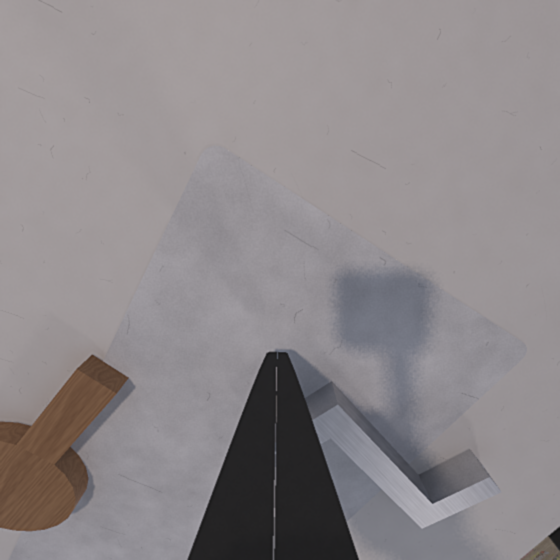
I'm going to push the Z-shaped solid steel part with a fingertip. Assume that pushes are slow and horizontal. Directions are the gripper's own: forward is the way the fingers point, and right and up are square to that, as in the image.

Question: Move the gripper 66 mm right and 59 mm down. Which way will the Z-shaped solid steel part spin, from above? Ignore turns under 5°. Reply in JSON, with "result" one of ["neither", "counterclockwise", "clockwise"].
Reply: {"result": "clockwise"}

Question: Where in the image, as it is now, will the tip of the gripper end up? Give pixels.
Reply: (379, 434)

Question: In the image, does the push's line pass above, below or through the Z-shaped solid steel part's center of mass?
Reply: Above it

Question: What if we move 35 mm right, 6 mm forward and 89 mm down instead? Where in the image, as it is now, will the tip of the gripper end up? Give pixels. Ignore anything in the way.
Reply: (326, 458)
